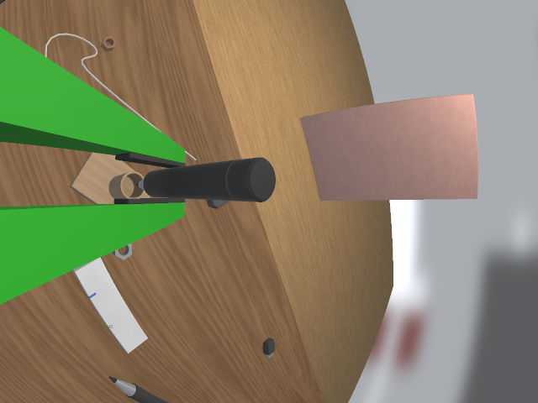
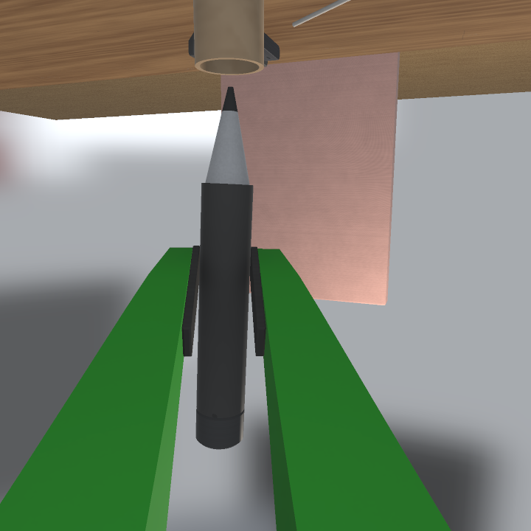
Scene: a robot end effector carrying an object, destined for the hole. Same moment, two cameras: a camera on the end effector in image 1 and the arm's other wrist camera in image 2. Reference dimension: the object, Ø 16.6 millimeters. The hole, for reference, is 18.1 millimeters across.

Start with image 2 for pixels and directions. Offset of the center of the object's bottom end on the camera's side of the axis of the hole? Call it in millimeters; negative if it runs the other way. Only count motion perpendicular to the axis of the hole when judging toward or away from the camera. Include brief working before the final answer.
Image 2: leading end at (230, 87), hole at (229, 67)
Image 1: leading end at (137, 184), hole at (133, 185)
Let g be the gap along the axis, d the offset away from image 2's camera, and s the offset to the right in image 2
s ≈ 0.3 mm
In image 2 it looks 5.7 mm out along the axis: 0.97 g + 0.23 d = 5.7
In image 1 it looks 3.0 mm out along the axis: 0.38 g + 0.91 d + 0.15 s = 3.0
Solving: g = 5.7 mm, d = 0.9 mm
So: -0.9

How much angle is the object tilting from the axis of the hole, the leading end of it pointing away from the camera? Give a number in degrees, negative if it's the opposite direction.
1

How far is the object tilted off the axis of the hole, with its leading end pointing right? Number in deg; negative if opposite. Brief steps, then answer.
Leading end at (230, 87)
50 mm back along its center line: (225, 247)
If it were straight, that would be at (232, 247)
The difference has a component of 6.7 px left
At about 3.07 px/mm, that's 6.7 / 3.07 = 2.2 mm
Its rear end leans asin(2.2 / 50) = 3° that way, so its leading end points right
So: 3
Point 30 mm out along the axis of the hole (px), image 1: (150, 182)
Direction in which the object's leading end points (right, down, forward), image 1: [-0.79, -0.03, 0.62]
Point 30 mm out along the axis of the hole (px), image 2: (230, 167)
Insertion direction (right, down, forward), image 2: [0.00, -0.98, -0.17]
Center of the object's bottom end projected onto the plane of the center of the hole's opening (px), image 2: (230, 67)
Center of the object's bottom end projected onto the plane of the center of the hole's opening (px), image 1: (134, 185)
